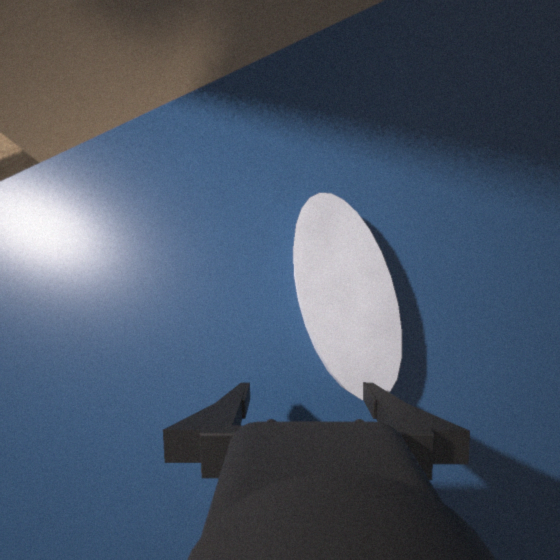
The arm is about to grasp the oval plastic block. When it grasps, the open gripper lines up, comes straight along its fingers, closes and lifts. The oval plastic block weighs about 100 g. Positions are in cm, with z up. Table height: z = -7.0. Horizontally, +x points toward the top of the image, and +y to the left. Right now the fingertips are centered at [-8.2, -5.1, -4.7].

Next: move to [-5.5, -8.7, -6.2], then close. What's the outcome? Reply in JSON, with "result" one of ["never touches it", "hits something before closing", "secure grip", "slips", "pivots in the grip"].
{"result": "secure grip"}

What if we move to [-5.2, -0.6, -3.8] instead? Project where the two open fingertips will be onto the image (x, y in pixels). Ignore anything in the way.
[172, 337] and [284, 336]

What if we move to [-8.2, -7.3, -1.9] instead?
[288, 398] and [425, 398]

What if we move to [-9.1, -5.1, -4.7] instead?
[249, 408] and [364, 408]

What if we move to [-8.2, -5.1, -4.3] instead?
[249, 391] and [364, 391]

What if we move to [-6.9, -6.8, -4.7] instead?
[279, 368] and [391, 368]

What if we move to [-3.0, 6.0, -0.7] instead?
[22, 289] and [150, 287]
